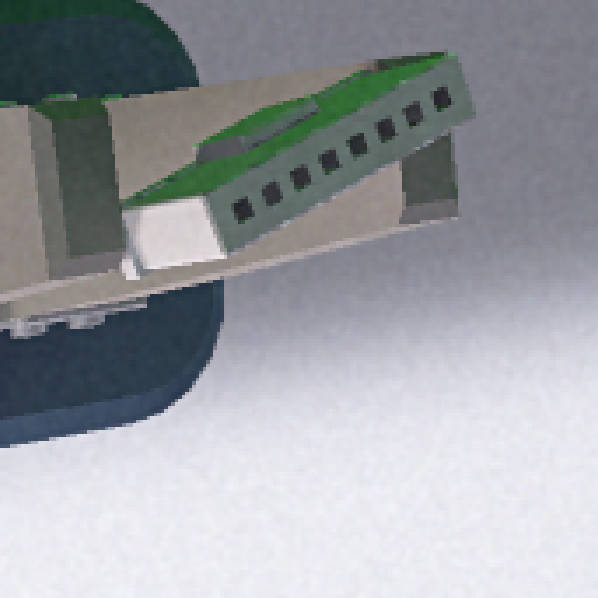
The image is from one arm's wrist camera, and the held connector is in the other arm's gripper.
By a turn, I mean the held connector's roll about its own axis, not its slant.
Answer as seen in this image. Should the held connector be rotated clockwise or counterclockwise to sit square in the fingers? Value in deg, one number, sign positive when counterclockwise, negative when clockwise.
-17.6
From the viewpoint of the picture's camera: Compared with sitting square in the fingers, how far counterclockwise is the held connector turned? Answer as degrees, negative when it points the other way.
17.6
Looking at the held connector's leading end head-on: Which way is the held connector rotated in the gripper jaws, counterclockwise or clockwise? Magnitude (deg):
Counterclockwise, 17.6 degrees
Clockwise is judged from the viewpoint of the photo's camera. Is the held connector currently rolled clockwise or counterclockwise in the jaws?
Counterclockwise
